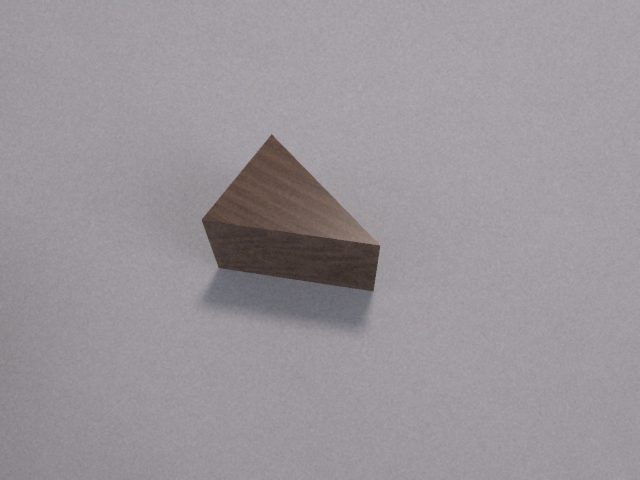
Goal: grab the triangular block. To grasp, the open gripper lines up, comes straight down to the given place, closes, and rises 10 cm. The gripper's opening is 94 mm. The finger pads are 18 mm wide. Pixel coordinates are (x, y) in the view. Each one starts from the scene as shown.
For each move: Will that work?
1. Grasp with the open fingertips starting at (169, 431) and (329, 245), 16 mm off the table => No.
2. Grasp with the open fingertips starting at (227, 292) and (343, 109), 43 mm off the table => No.
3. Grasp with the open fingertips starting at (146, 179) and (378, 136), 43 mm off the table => No.
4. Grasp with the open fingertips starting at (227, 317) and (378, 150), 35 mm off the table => Yes.
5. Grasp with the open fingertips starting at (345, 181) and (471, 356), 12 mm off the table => No.
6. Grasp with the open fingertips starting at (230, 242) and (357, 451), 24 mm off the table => No.
